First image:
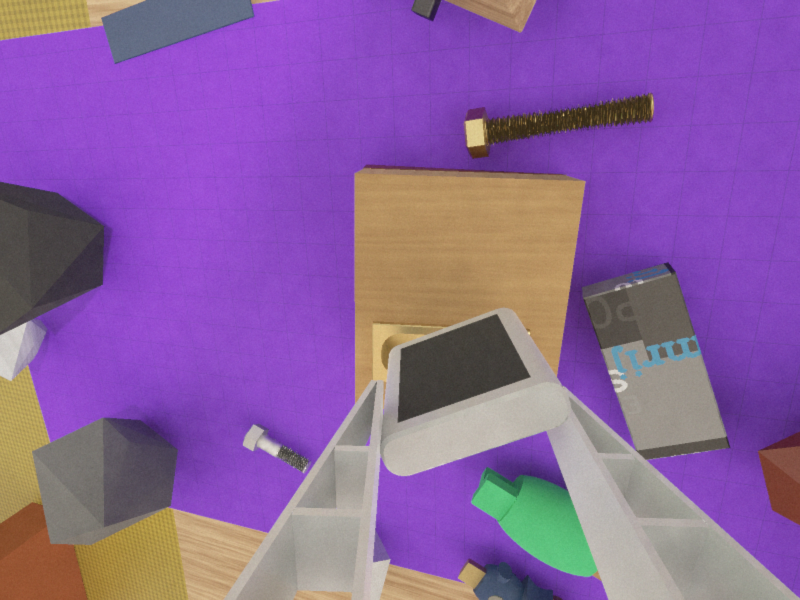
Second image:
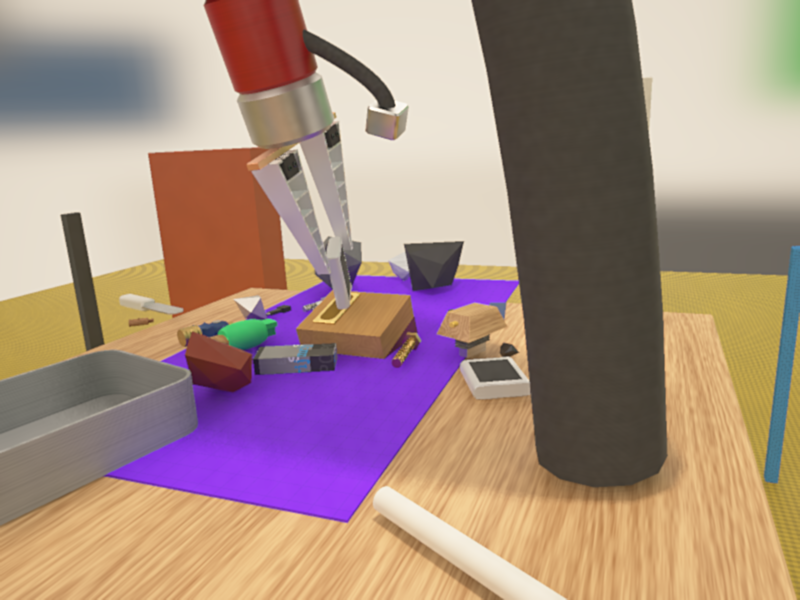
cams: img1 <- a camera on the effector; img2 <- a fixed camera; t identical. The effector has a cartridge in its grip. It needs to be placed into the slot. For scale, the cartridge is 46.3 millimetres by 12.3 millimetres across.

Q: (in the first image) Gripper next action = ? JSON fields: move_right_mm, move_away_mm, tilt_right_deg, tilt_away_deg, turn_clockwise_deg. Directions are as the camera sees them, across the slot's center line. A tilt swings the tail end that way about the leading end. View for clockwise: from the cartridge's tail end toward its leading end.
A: {"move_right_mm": -2.0, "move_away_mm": 11.4, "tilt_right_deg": -3, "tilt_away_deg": 1, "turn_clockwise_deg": 24}
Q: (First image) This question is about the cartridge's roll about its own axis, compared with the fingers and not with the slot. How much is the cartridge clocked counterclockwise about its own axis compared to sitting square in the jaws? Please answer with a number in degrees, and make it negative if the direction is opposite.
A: 23
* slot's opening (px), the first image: (449,357)
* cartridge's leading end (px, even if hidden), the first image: (453,341)
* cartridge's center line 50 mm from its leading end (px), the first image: (471,419)
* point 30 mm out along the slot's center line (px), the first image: (452,398)
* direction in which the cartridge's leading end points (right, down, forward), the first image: [0.02, -0.29, 0.96]
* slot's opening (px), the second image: (337,306)
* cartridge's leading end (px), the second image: (344,297)
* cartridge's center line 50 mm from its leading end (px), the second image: (334,252)
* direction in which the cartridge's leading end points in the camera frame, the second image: [0.14, 0.84, 0.52]
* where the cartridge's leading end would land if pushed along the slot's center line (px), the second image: (347,307)
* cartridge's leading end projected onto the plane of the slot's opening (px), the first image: (451,328)
